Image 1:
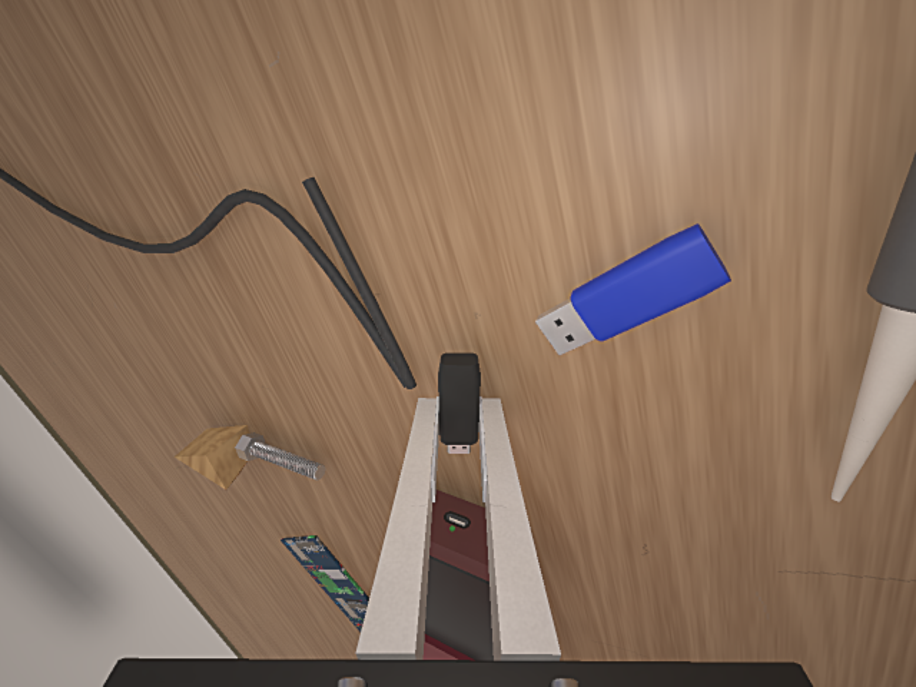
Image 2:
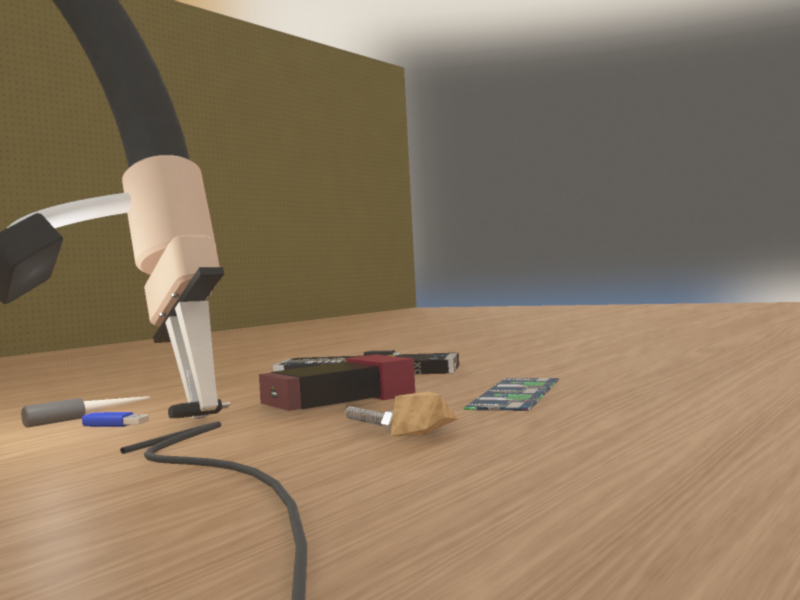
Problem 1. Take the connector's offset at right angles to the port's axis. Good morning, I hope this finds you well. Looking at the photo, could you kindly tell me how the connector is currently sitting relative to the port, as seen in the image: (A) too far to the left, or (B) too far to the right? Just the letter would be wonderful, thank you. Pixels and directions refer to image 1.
B
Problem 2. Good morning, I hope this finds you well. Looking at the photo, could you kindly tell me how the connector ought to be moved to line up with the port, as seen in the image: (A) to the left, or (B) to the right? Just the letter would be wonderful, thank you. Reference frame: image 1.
A
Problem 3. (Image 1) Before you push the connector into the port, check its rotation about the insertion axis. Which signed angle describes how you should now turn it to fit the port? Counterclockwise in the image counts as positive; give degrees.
-24°
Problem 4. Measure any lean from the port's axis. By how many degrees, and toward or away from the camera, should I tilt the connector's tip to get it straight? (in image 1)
2 degrees, toward the camera.
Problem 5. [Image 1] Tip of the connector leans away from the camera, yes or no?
Yes
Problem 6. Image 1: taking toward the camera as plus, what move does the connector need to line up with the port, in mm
+2.9 mm
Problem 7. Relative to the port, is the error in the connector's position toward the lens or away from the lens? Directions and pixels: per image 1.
Away from the lens
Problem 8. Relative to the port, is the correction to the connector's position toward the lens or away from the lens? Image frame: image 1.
Toward the lens
